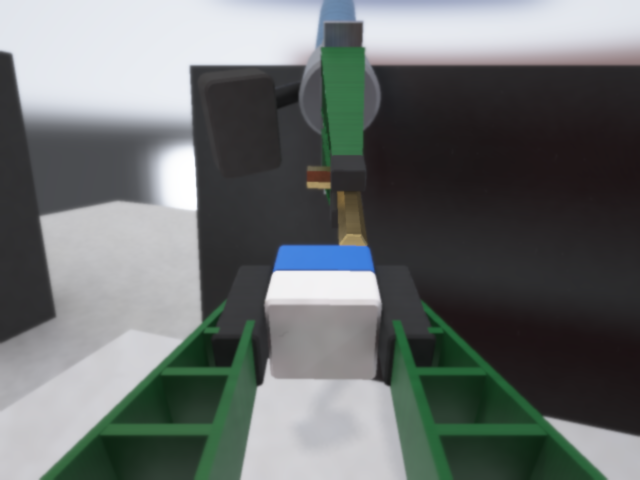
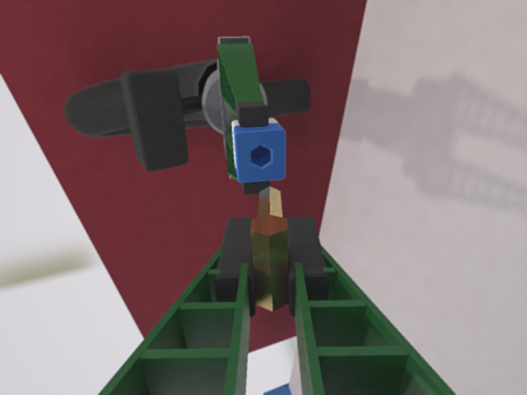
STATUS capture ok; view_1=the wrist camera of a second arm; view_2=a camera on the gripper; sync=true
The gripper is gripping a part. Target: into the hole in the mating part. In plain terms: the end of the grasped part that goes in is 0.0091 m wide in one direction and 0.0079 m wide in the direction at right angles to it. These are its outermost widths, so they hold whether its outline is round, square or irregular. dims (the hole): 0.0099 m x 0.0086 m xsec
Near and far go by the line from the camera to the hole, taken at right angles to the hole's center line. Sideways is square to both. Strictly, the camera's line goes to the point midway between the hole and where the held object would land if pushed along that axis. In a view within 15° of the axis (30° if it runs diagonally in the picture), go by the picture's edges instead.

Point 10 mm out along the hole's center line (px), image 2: (264, 164)
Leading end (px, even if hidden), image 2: (270, 196)
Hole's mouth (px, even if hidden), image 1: (324, 281)
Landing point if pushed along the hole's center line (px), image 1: (358, 281)
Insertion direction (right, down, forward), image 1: [-0.01, 0.44, -0.90]
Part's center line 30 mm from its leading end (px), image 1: (349, 199)

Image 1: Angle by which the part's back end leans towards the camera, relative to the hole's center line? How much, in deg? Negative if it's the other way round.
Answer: 9
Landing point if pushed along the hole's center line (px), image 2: (262, 176)
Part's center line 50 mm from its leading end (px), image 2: (271, 288)
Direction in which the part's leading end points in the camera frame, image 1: [-0.01, 0.58, -0.82]

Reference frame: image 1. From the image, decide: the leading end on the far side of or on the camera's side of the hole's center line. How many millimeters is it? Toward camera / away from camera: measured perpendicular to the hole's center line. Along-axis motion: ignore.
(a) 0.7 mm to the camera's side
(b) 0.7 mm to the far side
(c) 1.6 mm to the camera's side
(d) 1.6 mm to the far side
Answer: b
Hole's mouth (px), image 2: (261, 157)
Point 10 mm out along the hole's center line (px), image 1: (324, 262)

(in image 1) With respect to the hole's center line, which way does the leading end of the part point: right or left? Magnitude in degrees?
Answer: Left, 1°
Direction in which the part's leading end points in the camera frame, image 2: [0.00, -0.44, 0.90]
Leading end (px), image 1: (353, 245)
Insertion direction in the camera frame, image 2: [-0.16, -0.43, 0.89]
